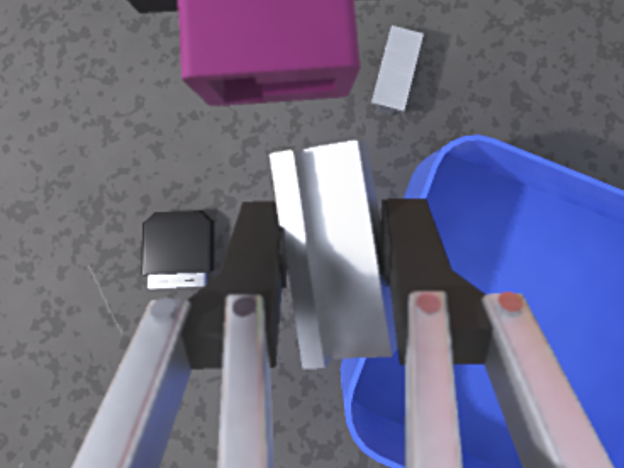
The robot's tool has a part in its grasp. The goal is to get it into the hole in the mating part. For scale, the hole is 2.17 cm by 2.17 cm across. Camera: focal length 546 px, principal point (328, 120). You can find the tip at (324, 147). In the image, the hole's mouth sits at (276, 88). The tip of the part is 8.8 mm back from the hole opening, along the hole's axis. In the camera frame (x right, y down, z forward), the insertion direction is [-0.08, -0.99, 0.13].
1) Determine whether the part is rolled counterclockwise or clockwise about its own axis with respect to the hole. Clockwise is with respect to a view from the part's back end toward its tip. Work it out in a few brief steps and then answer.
Across its tip, its midline runs from (287, 153) to (361, 140)
Matched to the hole, that would run from (284, 153) to (363, 140)
So it's rolled about 23° counterclockwise
So: counterclockwise
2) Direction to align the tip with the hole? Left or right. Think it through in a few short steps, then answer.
Tip at (324, 147), hole at (276, 88)
Gap along the axis ≈ 8.8 mm
Pushed straight in, it lands at (321, 110)
Its miss has a component of 42.7 px right
Scale that way ≈ 4.73 px/mm
Offset = 42.7 / 4.73 = 9.0 mm
So: left
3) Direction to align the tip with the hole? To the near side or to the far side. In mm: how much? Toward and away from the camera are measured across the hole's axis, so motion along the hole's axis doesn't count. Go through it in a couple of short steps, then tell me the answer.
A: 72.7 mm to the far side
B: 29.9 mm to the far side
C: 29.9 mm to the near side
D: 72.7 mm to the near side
Tip at (324, 147), hole at (276, 88)
Gap along the axis ≈ 8.8 mm
Pushed straight in, it lands at (321, 110)
Its miss has a component of 24.5 px to the far side
Scale that way ≈ 0.82 px/mm
Offset = 24.5 / 0.82 = 29.9 mm
So: C
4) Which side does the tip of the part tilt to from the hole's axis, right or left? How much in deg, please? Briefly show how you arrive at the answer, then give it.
Tip at (324, 147)
30 mm back along its center line: (344, 274)
If it were straight, that would be at (334, 276)
The difference has a component of 10.6 px right
At about 4.33 px/mm, that's 10.6 / 4.33 = 2.4 mm
Its back end leans asin(2.4 / 30) = 5° that way, so its tip points left
So: 5 deg left
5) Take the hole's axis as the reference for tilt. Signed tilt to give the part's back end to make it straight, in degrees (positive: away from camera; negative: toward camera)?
-2°
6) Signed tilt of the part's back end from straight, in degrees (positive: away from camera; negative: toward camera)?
+2°
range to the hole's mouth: 10.1 cm
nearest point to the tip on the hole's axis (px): (279, 136)
